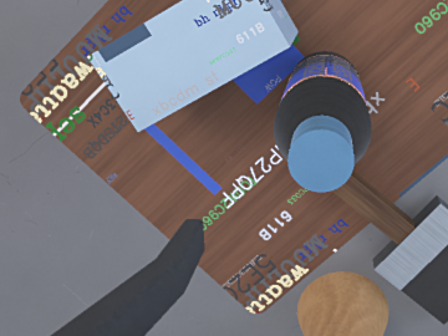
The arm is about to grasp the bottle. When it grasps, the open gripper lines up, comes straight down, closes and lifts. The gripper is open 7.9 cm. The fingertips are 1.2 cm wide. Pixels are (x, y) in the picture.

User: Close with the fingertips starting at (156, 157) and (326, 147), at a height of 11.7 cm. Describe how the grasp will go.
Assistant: A finger hits the bottle on the way in.
